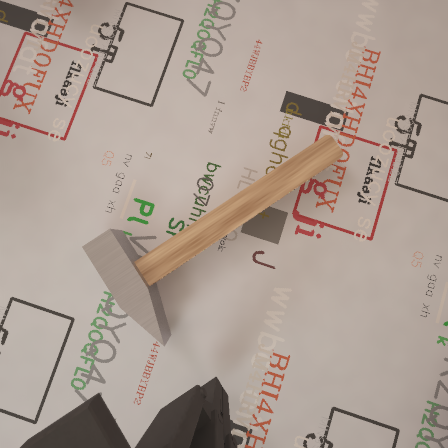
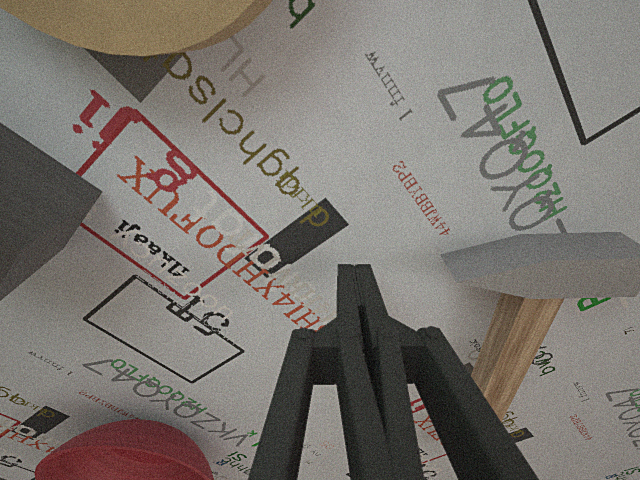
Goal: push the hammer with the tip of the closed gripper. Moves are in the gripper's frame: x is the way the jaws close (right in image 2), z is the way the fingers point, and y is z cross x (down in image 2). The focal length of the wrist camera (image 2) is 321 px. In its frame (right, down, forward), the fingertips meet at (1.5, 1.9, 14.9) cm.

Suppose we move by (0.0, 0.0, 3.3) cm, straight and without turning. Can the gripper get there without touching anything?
No
